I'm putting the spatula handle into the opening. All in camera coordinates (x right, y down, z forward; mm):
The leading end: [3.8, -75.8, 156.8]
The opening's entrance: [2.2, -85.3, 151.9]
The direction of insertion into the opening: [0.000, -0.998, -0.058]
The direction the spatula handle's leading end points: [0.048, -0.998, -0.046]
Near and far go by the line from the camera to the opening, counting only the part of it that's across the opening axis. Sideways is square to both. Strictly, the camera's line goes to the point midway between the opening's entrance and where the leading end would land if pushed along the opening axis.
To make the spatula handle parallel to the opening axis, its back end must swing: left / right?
right
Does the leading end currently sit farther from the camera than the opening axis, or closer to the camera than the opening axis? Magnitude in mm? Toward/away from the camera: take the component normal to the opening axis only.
farther, 4.3 mm
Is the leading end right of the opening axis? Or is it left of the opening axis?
right
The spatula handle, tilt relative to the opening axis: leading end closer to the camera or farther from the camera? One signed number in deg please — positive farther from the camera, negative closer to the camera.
1
